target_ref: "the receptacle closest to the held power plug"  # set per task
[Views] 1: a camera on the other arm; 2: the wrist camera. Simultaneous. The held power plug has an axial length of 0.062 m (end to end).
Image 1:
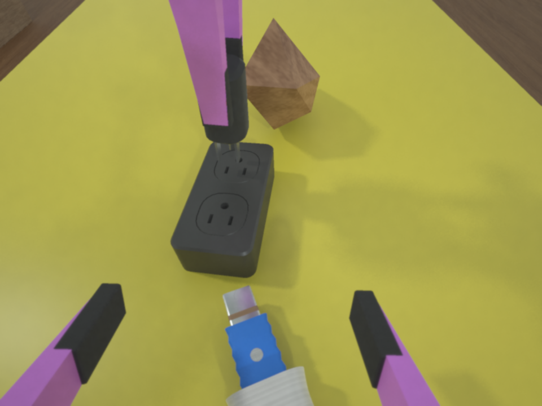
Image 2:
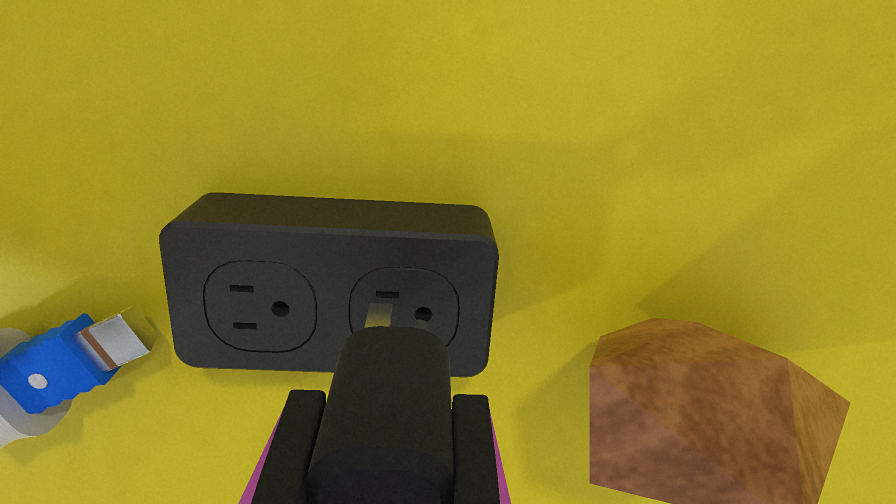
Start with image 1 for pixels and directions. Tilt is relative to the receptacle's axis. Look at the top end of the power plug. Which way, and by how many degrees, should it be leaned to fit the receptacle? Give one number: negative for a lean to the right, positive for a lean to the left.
+2.0°

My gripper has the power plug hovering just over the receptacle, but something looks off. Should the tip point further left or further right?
Further right.

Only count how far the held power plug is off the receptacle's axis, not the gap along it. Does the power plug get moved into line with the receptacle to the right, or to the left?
right
